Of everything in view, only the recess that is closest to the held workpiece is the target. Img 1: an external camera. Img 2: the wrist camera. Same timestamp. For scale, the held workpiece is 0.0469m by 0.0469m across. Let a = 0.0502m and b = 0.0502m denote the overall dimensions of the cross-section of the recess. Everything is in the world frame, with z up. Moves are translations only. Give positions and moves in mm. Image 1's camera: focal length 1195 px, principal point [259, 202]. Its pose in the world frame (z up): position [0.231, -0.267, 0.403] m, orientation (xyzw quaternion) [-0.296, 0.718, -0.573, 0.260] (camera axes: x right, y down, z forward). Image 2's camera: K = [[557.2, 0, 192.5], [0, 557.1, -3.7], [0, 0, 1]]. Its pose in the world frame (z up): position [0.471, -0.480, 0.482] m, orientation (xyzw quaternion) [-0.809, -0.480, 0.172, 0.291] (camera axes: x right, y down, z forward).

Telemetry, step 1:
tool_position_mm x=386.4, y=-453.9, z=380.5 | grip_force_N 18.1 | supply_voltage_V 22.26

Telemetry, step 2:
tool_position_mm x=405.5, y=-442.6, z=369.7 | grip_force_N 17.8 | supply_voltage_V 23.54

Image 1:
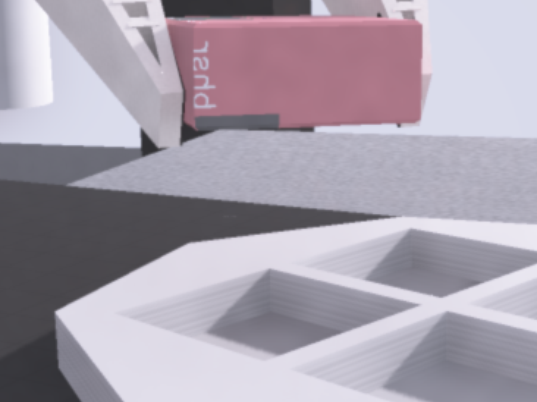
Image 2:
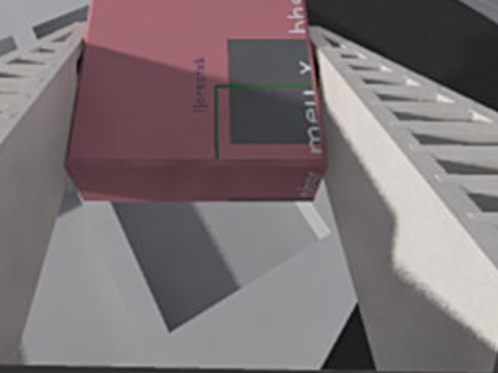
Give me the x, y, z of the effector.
x=405.5, y=-442.6, z=369.7
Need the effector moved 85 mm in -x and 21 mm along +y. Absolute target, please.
x=320.5, y=-421.6, z=369.7
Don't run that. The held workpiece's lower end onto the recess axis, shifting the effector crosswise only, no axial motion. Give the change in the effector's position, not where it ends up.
x=6.5, y=-0.3, z=0.0
